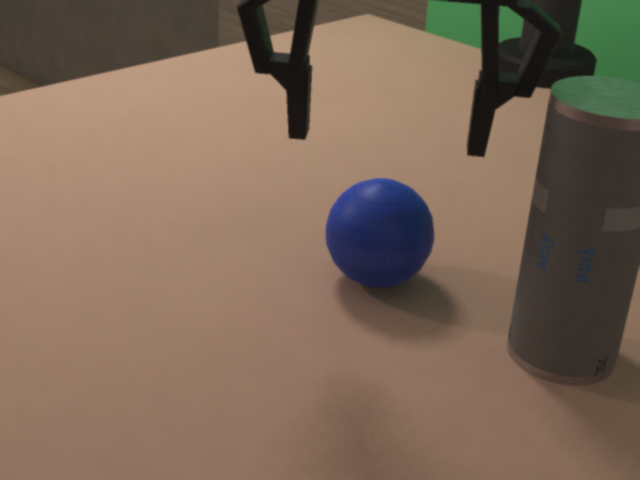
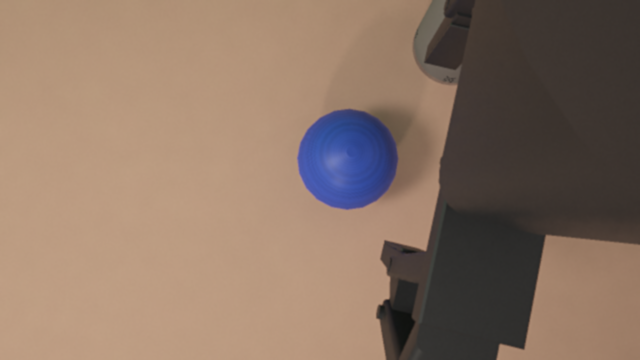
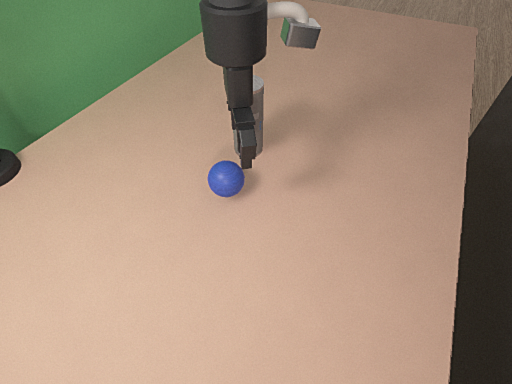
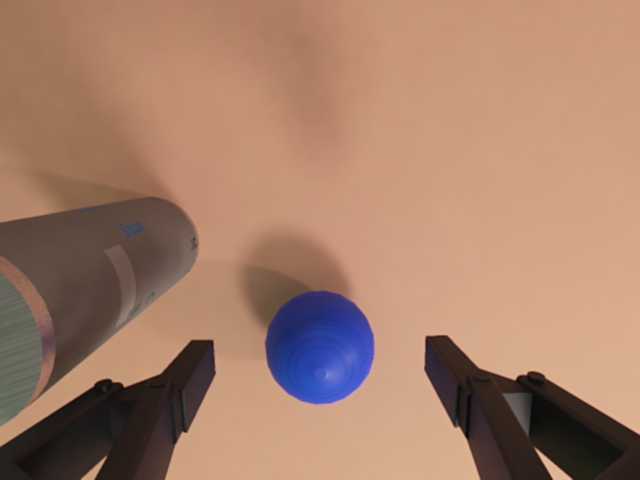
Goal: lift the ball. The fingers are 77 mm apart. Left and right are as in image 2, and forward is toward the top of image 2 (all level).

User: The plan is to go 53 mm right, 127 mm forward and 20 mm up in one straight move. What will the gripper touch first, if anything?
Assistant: The can
